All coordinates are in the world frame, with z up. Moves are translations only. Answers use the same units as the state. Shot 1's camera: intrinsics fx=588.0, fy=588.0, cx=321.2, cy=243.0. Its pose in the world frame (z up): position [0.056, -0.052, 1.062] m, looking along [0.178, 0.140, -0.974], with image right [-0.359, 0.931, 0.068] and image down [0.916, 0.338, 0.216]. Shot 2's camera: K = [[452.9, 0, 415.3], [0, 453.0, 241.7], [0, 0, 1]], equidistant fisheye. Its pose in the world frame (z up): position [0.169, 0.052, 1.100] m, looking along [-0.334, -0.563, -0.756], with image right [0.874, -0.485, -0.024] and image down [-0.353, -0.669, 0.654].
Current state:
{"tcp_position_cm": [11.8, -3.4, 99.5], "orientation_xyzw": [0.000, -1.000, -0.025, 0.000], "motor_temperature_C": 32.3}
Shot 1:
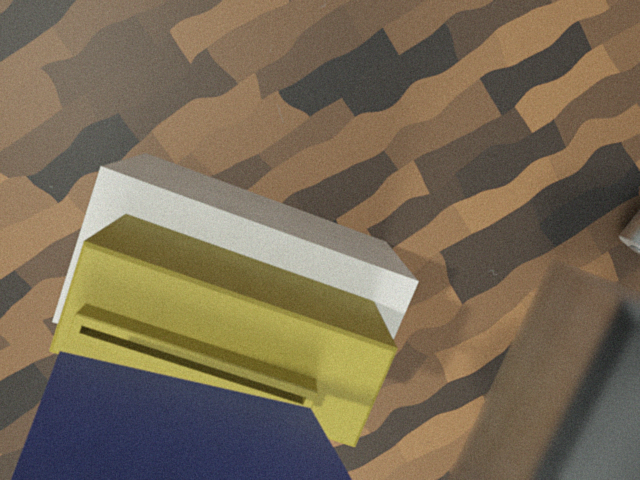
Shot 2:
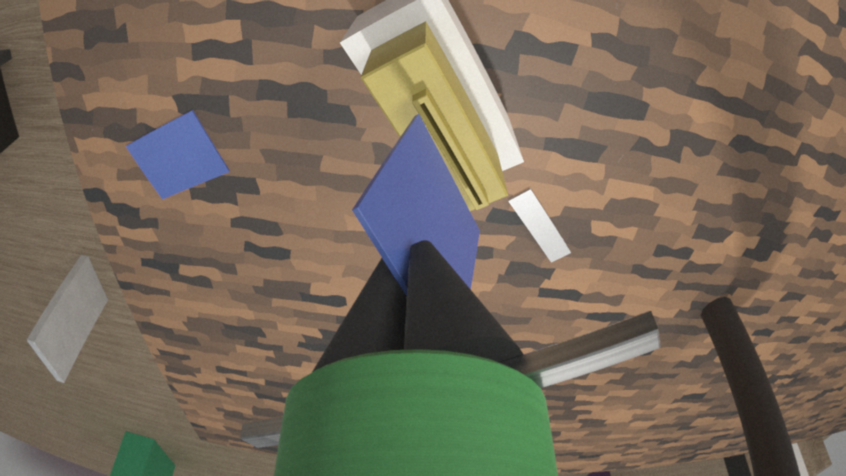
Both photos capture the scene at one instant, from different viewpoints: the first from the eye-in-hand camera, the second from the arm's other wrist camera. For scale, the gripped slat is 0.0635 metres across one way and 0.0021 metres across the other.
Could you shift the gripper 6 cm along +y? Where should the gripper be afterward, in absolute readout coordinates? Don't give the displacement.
[11.8, 2.6, 99.5]
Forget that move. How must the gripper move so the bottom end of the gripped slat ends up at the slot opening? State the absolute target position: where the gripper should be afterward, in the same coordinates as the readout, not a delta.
[12.1, -3.5, 97.9]
